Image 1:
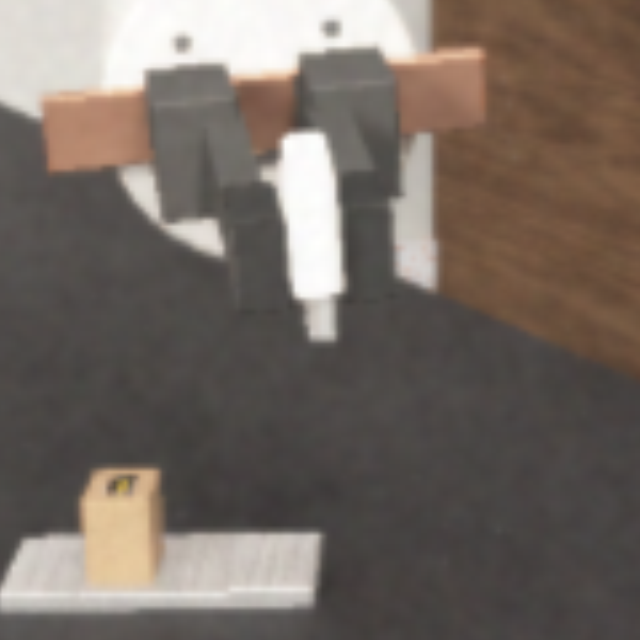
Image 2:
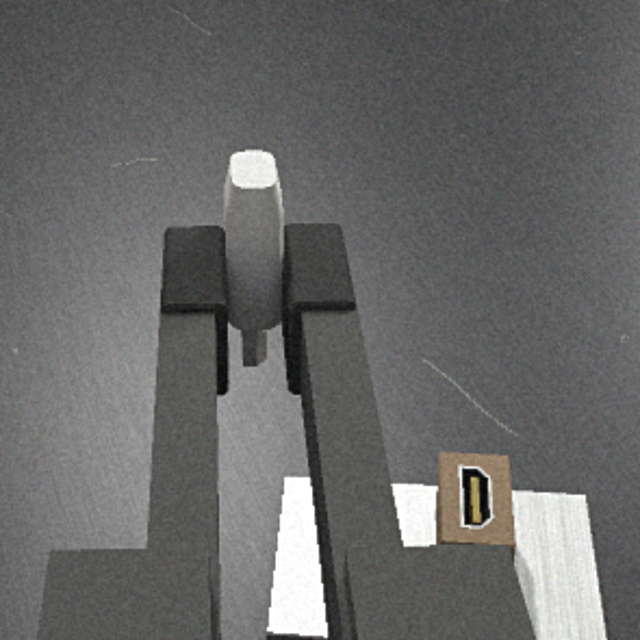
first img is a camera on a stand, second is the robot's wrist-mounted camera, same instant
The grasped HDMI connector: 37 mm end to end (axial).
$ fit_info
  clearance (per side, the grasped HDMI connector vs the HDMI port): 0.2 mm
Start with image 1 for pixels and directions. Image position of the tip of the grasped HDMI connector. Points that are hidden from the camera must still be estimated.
[320, 328]
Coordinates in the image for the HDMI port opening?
[121, 485]
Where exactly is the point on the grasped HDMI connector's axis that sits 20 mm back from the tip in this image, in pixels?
[311, 230]
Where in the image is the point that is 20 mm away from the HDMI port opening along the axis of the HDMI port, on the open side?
[115, 389]
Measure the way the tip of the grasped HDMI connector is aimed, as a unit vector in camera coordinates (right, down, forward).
[0.08, 0.88, 0.48]
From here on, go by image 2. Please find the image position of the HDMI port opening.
[475, 496]
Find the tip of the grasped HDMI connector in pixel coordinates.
[253, 344]
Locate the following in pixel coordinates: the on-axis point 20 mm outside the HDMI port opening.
[482, 424]
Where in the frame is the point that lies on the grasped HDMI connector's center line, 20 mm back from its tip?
[253, 254]
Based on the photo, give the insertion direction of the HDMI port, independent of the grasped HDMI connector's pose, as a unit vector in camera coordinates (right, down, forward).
[0.09, 0.79, 0.60]
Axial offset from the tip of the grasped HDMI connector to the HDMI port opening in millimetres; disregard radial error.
32.7 mm
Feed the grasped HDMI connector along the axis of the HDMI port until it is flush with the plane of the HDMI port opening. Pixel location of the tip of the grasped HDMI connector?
[262, 463]
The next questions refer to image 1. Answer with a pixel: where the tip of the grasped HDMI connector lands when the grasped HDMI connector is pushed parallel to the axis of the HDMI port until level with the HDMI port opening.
[325, 488]
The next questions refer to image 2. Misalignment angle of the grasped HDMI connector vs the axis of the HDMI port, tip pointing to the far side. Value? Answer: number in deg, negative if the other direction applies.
-6
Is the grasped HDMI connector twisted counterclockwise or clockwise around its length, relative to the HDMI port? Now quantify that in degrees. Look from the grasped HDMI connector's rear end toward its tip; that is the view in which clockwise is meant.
9° counterclockwise
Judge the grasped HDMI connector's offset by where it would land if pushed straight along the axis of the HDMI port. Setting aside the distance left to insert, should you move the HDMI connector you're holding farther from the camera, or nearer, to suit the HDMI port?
Nearer
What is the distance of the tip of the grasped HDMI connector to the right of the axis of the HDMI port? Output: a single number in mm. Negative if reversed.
-42.1
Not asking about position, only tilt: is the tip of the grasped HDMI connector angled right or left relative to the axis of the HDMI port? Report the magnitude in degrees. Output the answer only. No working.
2° left
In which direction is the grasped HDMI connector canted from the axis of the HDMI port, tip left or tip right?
left
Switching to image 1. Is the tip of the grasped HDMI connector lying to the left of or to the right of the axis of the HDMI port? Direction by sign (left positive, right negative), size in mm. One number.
-41.5
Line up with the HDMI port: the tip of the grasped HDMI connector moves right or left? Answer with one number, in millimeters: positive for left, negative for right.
+41.5
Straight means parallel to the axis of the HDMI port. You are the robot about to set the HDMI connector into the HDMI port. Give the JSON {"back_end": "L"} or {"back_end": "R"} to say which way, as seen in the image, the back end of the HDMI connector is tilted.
{"back_end": "L"}
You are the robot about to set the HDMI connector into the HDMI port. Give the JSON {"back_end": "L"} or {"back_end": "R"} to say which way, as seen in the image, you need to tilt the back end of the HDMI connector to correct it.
{"back_end": "R"}
